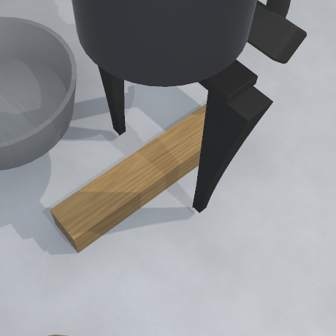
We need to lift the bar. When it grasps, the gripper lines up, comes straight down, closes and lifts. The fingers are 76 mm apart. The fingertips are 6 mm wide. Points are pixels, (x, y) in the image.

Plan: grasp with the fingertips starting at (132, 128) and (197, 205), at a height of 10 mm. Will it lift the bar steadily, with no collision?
Yes.
